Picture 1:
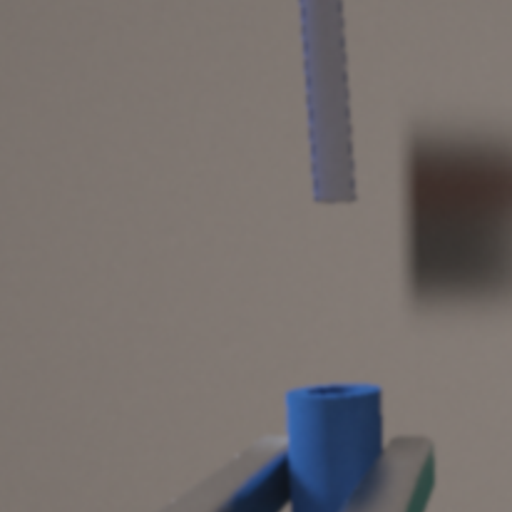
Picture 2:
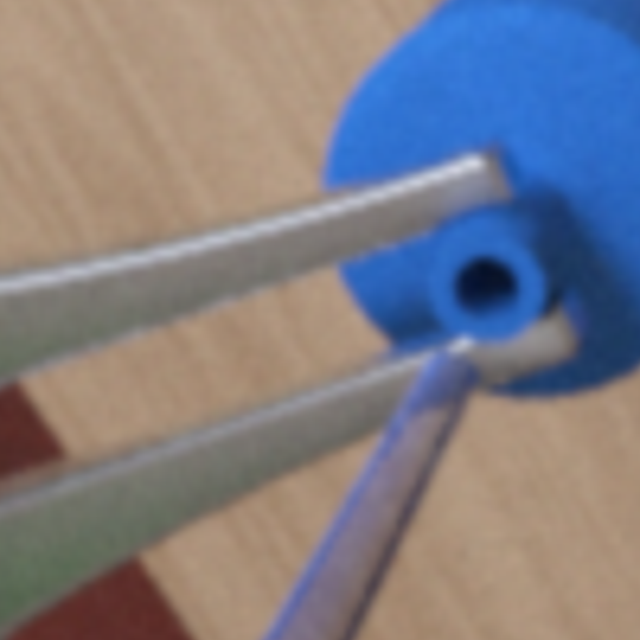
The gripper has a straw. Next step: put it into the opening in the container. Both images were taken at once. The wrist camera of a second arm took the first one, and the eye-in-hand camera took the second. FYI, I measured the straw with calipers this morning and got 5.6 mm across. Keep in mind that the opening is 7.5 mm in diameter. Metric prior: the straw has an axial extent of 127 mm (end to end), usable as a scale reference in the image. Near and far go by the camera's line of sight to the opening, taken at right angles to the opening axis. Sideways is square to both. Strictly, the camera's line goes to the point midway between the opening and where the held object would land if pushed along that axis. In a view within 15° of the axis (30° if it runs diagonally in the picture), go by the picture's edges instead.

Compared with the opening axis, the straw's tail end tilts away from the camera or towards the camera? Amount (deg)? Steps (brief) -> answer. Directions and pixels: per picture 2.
Tip at [450, 376]
50 mm back along its center line: [356, 554]
If it were straight, that would be at [351, 582]
The difference has a component of 26.8 px towards the camera
At about 11.86 px/mm, that's 26.8 / 11.86 = 2.3 mm
Its tail end leans asin(2.3 / 50) = 3° that way, so its tip points away from the camera
Final answer: 3° towards

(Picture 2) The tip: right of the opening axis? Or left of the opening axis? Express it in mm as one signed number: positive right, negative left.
0.7
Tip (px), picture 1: [335, 200]
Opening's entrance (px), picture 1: [334, 390]
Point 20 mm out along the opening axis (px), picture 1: [328, 248]
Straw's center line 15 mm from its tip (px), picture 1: [327, 91]
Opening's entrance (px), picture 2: [486, 288]
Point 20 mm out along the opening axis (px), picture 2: [459, 342]
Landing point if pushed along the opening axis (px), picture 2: [487, 301]
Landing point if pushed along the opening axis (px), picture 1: [343, 390]
